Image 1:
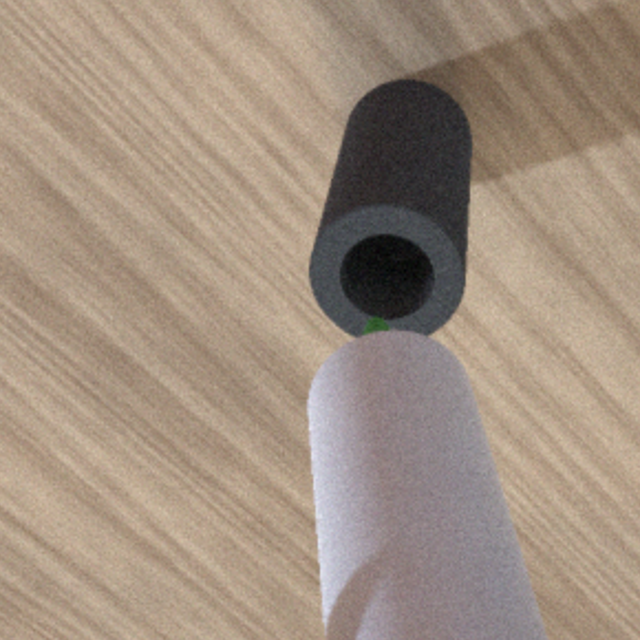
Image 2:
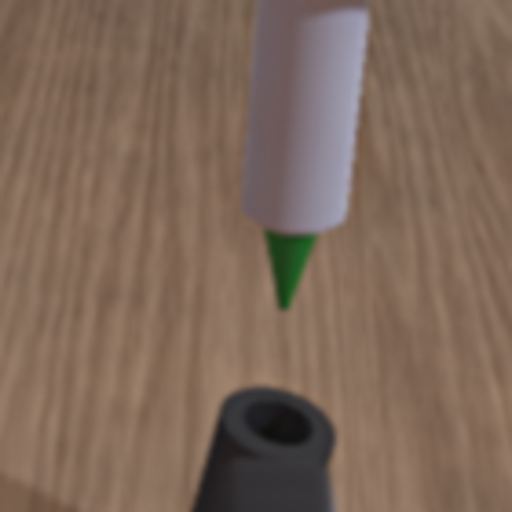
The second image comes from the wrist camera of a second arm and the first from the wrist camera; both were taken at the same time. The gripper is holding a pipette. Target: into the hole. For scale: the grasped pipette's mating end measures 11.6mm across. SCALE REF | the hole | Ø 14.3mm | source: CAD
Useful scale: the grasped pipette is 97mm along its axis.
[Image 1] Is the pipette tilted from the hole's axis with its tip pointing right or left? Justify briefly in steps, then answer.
Tip at (375, 325)
50 mm back along its center line: (419, 559)
If it were straight, that would be at (334, 582)
The difference has a component of 80.0 px right
At about 10.6 px/mm, that's 80.0 / 10.6 = 7.5 mm
Its back end leans asin(7.5 / 50) = 9° that way, so its tip points left
=> Left

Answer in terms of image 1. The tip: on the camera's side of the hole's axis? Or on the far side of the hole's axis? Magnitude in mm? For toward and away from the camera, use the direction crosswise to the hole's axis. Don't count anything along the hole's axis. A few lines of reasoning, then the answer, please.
Image 1: tip at (375, 325), hole at (387, 277)
Image 2: tip at (283, 307), hole at (278, 422)
Let g be the gap along the axis, d the offset away from image 1's camera, and s the offset to the right in image 1
s ≈ -0.5 mm
In image 1 it looks 6.1 mm out along the axis: 0.46 g + 0.89 d = 6.1
In image 2 it looks 20.3 mm out along the axis: 0.81 g + 0.45 d + 0.38 s = 20.3
Solving: g = 30.1 mm, d = -8.7 mm
=> 8.7 mm to the camera's side

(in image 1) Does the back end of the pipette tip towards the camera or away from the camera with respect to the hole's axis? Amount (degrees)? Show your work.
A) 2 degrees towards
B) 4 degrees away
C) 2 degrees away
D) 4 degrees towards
Tip at (375, 325)
50 mm back along its center line: (419, 559)
If it were straight, that would be at (334, 582)
The difference has a component of 31.7 px towards the camera
At about 8.11 px/mm, that's 31.7 / 8.11 = 3.9 mm
Its back end leans asin(3.9 / 50) = 4° that way, so its tip points away from the camera
=> D
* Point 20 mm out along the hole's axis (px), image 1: (376, 344)
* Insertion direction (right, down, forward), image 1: [0.04, -0.58, 0.81]
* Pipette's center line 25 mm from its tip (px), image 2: (295, 185)
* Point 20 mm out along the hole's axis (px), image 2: (303, 341)
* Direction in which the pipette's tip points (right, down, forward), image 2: [-0.01, 0.89, 0.45]
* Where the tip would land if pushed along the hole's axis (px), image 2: (246, 434)
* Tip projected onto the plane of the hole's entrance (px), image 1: (392, 224)
